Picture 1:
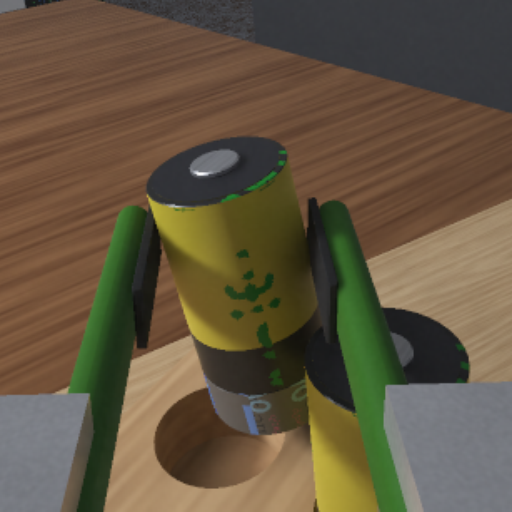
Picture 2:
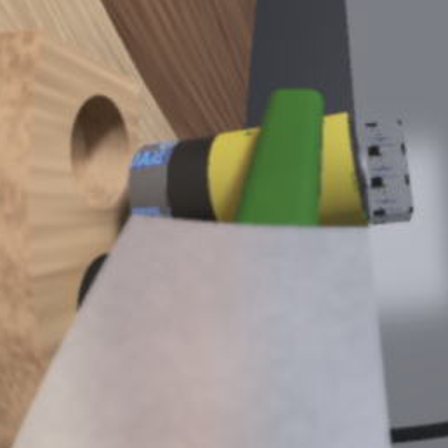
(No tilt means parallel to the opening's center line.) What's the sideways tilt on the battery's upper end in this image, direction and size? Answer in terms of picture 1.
Left, 7.3°
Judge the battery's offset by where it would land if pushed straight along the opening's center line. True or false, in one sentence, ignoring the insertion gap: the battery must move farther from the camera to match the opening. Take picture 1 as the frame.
True, it must move farther from the camera.
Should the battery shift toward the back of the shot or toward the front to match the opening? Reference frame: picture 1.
Toward the back
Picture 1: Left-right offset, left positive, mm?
-12.5 mm
